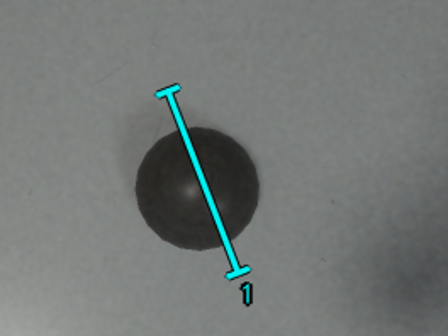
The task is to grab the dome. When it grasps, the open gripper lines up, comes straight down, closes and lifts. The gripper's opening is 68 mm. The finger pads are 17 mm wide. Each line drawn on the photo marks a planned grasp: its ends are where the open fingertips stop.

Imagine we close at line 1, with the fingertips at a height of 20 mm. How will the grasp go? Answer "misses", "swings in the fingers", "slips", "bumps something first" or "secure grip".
slips
